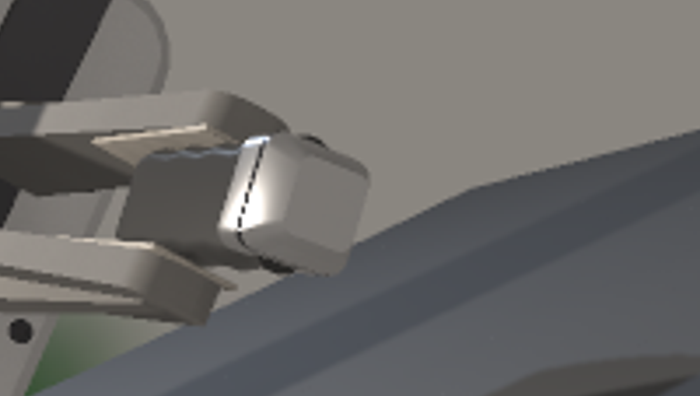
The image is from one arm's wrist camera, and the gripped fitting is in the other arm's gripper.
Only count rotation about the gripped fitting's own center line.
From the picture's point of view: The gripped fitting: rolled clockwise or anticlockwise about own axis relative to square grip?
Anticlockwise
